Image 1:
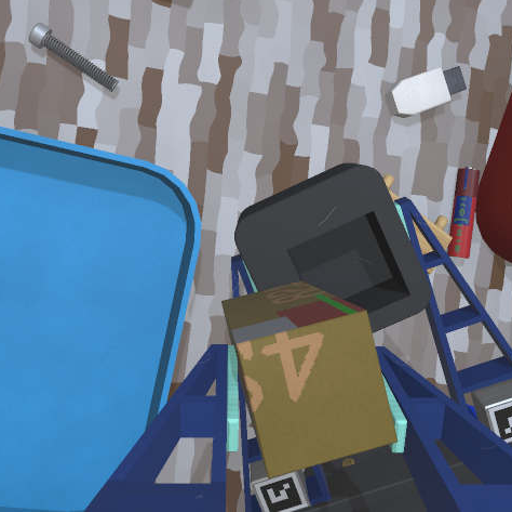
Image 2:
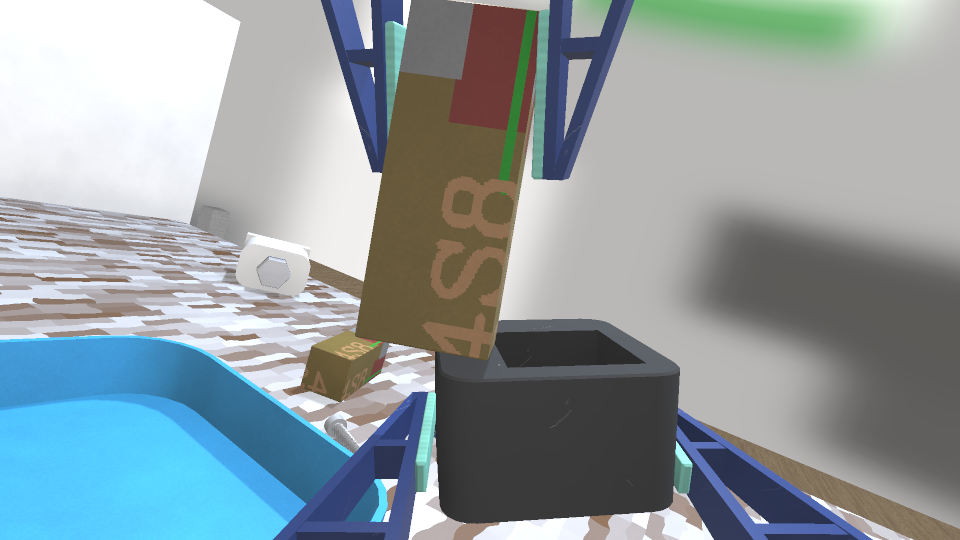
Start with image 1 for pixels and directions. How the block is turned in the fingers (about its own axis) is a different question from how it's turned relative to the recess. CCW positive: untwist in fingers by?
-15°
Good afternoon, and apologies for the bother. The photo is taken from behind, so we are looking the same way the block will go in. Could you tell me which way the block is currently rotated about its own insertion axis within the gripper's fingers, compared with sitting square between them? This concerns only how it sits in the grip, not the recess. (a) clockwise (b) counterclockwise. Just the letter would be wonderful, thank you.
b
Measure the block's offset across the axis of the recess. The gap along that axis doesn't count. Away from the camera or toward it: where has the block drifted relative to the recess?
Away from it
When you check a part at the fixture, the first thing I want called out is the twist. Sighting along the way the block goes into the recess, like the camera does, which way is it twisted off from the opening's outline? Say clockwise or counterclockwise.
clockwise
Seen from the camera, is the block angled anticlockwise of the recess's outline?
No
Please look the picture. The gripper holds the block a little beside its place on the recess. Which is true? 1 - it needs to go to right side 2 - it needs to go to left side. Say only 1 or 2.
1
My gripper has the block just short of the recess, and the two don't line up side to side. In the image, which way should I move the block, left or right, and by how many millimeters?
Right, 27 mm
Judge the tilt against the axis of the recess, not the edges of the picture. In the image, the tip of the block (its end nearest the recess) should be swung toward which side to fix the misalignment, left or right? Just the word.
right
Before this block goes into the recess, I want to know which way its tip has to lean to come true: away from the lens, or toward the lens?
Toward the lens
